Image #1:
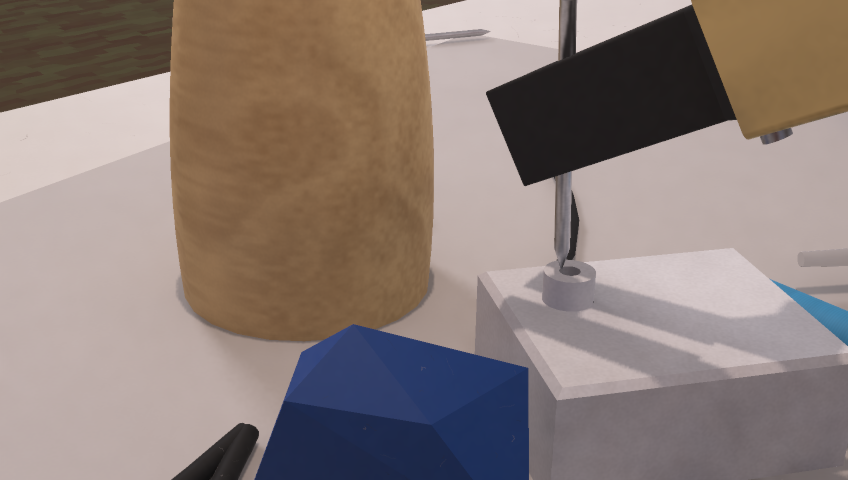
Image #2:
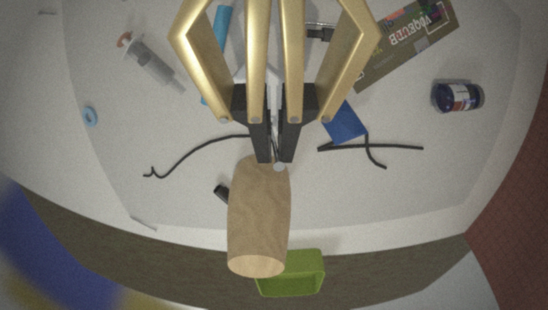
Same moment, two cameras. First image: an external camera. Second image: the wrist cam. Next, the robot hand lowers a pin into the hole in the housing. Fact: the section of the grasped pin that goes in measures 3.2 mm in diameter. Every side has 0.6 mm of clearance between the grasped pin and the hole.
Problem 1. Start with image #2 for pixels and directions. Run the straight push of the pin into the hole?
Not yet. Tilt the pin's rear end 6° left, pivoting on its leading end. Move the pin 1.9 mm towards the camera. Then push it straight in.
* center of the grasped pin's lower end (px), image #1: [561, 267]
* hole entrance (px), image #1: [569, 271]
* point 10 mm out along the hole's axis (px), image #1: [573, 226]
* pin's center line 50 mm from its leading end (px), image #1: [567, 32]
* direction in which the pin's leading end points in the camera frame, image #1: [0.04, 0.87, 0.49]
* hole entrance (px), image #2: [270, 123]
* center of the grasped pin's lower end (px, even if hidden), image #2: [270, 125]
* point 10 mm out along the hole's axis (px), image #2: [270, 128]
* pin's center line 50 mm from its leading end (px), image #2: [277, 159]
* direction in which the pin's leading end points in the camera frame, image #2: [-0.10, -0.52, 0.85]
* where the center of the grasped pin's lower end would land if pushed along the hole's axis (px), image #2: [270, 125]
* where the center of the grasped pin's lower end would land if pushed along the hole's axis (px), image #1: [561, 268]

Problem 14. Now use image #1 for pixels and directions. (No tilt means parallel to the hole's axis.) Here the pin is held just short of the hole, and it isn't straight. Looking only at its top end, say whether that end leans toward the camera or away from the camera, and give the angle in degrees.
Toward the camera, 5°

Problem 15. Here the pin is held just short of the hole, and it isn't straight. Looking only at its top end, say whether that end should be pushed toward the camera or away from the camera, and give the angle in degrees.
Away from the camera, 5°
